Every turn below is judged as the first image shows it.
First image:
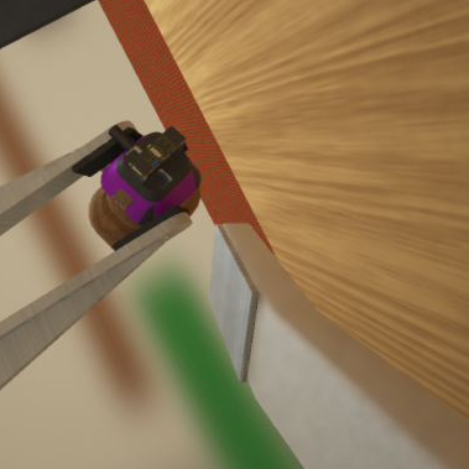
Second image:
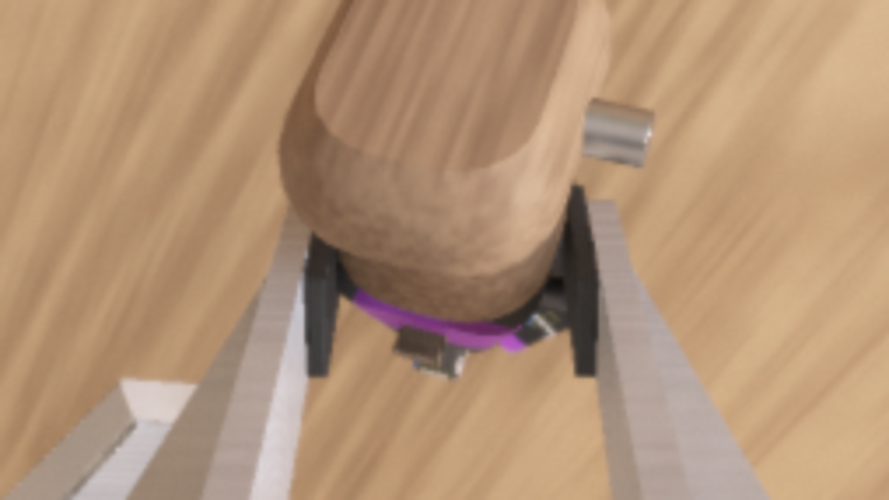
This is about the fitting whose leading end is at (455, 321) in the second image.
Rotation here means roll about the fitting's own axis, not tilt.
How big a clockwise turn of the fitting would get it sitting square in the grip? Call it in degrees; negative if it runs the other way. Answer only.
17

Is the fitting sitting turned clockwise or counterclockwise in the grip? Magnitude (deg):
17° counterclockwise
